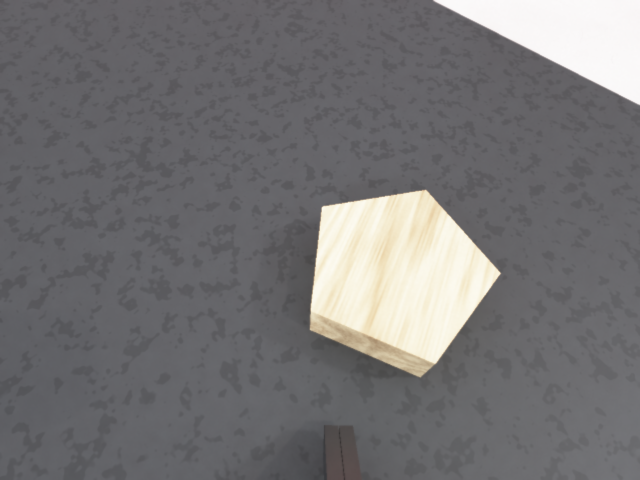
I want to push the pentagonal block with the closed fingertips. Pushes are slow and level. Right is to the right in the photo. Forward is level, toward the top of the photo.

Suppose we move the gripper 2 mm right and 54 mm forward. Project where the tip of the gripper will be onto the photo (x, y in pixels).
(339, 273)

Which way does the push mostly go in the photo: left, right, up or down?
up

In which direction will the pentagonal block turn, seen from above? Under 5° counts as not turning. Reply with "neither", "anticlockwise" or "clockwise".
clockwise
